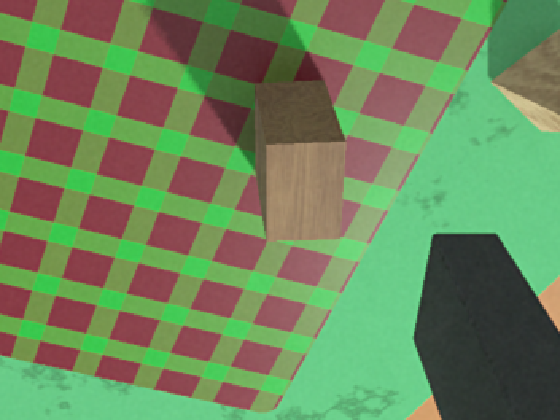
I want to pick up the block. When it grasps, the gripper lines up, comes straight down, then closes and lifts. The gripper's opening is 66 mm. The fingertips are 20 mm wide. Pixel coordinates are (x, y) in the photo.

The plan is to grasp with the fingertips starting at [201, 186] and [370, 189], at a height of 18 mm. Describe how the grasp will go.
It's held firmly, and lifts cleanly.
